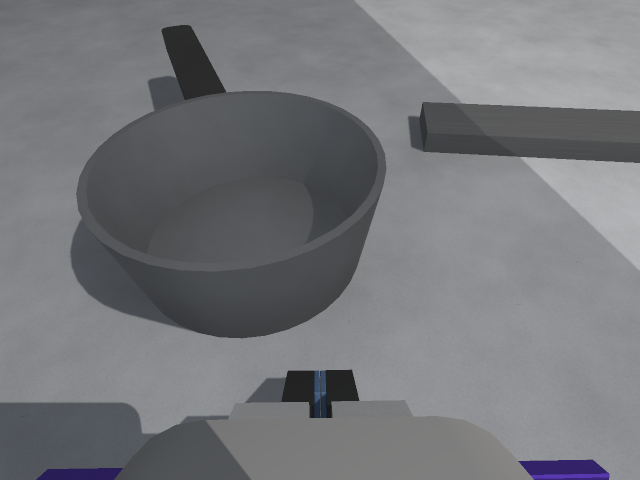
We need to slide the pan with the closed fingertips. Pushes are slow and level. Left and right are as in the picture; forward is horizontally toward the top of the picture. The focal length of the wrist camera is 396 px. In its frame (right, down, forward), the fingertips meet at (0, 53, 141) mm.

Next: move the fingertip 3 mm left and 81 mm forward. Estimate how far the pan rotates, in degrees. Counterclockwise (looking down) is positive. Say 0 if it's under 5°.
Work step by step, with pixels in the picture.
The push goes from (320, 388) to (313, 230).
In the picture, it goes mostly up.
The center of mass is at (242, 201). Projected to the push's height, it's at (244, 215).
The push's line passes right of the center of mass.
Pushing up, right of the center of mass, turns it counterclockwise.
Answer: 20

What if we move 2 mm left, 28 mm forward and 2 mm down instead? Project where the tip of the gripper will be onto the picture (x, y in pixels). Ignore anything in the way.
(314, 324)
